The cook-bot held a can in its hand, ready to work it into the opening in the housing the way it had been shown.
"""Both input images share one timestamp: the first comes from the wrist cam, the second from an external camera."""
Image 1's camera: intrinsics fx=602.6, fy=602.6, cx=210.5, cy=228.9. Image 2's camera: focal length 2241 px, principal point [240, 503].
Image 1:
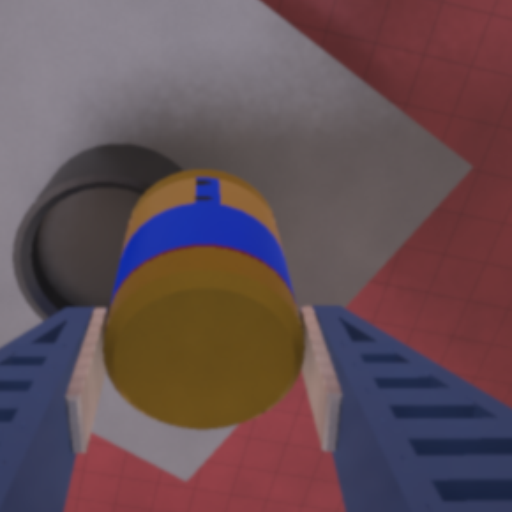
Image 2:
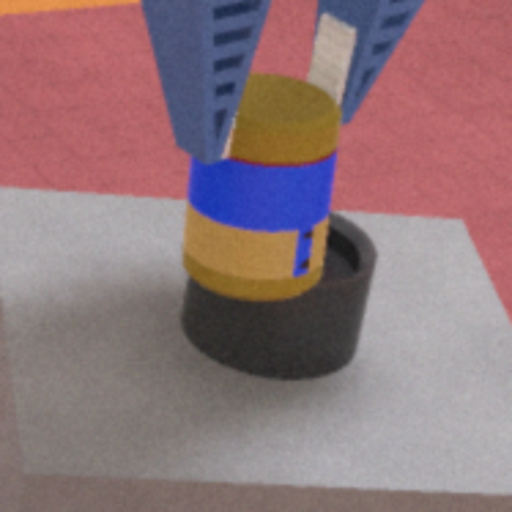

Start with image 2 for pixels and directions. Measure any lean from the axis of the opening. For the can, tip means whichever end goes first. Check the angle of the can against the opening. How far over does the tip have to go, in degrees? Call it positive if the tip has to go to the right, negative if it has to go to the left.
-4°
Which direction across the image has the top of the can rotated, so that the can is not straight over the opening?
Left
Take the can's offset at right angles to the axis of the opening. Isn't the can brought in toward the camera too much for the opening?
Yes
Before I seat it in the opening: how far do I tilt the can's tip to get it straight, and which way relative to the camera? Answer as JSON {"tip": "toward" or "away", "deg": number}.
{"tip": "away", "deg": 3}
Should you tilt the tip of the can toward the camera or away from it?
away
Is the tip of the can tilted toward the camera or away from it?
toward
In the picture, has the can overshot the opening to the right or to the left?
It has overshot to the left.
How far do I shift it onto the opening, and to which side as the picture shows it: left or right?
7.1 mm to the right
